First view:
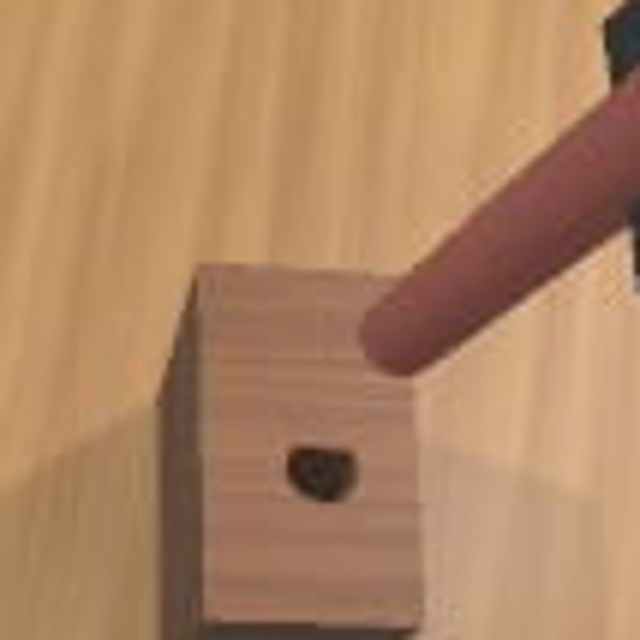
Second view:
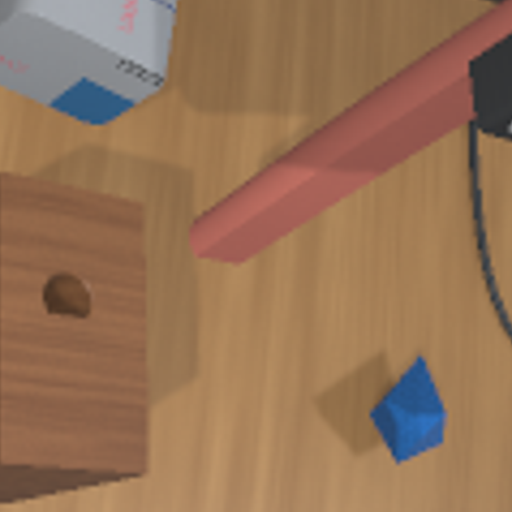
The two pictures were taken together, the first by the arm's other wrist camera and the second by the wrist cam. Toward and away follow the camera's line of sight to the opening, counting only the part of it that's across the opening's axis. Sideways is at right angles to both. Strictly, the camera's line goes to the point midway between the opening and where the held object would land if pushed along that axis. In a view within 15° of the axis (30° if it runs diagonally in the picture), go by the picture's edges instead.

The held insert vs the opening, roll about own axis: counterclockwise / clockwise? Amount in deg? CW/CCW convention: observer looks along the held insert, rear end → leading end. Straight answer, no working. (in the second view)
0°
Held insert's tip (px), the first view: [399, 337]
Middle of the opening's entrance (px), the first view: [322, 468]
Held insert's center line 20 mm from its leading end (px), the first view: [478, 273]
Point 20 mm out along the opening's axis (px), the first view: [361, 410]
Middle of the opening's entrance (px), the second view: [68, 298]
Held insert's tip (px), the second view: [216, 244]
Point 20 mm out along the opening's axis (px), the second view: [145, 262]
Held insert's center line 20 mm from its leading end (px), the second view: [316, 175]
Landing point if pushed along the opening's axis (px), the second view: [68, 311]
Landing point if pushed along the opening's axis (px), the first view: [322, 452]
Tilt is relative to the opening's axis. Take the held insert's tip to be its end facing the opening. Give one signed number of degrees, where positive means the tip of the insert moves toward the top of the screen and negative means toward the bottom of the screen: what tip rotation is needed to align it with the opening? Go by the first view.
-6
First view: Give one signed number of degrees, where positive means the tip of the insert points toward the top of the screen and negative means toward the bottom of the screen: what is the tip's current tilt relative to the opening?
6
